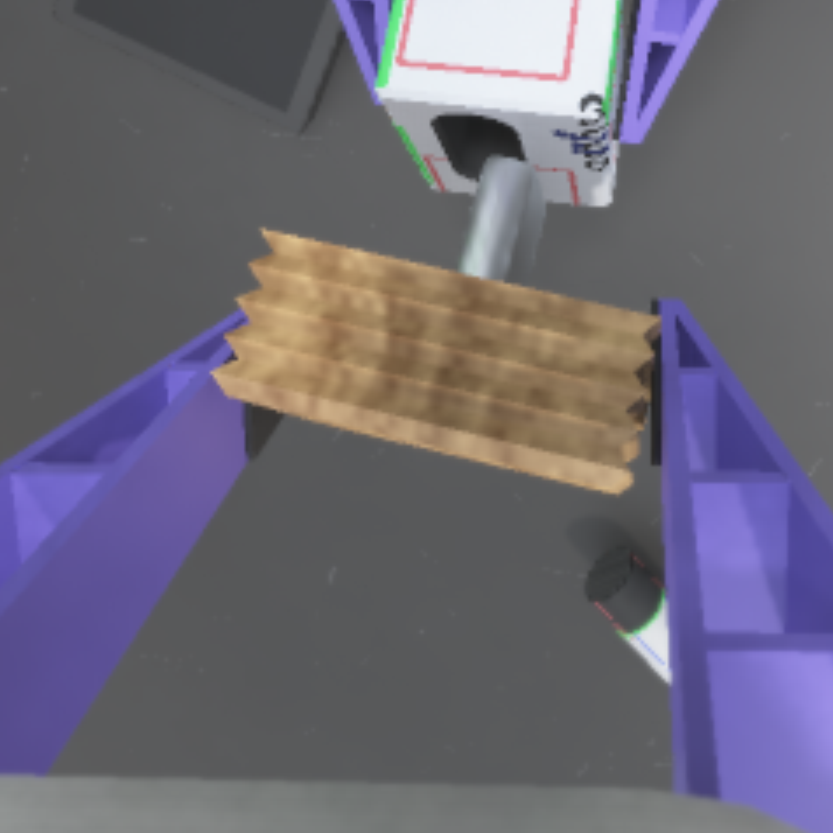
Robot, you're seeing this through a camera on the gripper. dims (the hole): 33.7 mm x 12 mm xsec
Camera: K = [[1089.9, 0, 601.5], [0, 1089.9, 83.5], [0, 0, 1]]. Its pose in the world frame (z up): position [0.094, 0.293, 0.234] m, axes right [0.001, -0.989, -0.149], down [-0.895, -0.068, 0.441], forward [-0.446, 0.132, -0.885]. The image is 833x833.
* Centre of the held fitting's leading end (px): (518, 183)
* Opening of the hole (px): (483, 152)
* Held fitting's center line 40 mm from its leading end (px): (453, 431)
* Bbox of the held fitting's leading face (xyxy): [487, 156, 545, 207]
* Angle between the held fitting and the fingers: 58.6°
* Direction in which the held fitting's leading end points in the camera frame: [0.22, -0.91, 0.35]
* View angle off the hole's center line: 72.0°
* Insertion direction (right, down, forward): [0.11, -0.92, 0.38]
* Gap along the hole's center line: 4.5 mm
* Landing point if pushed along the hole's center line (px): (522, 158)
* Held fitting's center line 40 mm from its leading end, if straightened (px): (480, 435)

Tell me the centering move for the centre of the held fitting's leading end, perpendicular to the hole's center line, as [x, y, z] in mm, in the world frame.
[1.0, 6.3, 0.9]

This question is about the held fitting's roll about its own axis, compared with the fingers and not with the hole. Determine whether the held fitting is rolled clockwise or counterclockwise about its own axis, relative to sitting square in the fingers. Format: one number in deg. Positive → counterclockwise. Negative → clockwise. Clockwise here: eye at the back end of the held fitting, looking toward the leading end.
0.3

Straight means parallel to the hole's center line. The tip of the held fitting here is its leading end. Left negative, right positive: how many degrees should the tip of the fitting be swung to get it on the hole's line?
-6.0°

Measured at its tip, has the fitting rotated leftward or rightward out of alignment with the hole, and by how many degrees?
Rightward, 6.0°

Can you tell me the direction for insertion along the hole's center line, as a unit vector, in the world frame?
[0.65, 0.00, -0.76]

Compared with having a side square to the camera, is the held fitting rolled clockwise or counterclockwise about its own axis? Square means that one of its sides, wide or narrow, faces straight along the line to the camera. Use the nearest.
Counterclockwise

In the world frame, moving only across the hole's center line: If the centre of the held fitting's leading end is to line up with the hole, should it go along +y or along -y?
+y

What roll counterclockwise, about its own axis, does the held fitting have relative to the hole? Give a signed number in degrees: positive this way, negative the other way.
0.0
